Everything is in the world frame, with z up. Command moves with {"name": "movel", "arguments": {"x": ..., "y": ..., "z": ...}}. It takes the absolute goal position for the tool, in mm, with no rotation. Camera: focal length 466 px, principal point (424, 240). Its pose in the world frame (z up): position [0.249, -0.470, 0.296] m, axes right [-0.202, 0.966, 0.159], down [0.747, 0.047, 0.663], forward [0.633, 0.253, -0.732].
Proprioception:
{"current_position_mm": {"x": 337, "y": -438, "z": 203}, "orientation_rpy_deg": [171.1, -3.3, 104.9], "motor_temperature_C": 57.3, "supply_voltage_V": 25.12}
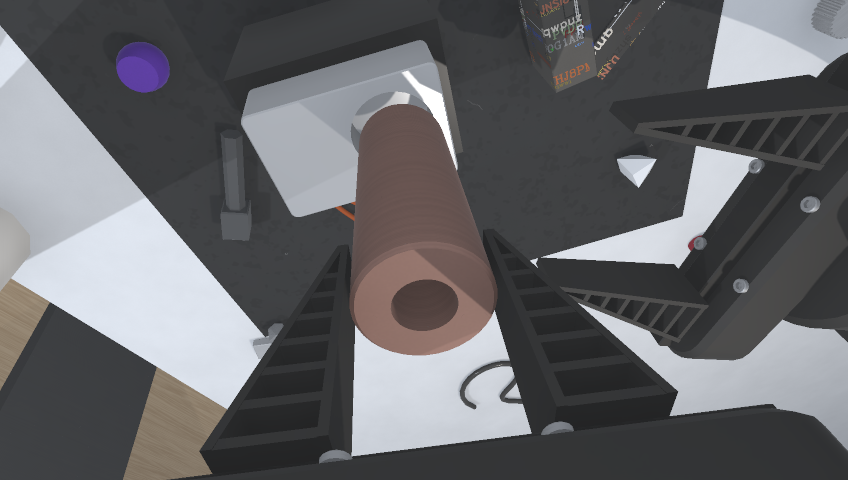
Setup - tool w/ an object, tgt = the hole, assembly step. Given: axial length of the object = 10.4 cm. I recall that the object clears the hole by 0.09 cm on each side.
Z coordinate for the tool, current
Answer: 203
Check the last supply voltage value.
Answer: 25.12 V
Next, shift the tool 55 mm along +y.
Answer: {"name": "movel", "arguments": {"x": 337, "y": -383, "z": 203}}
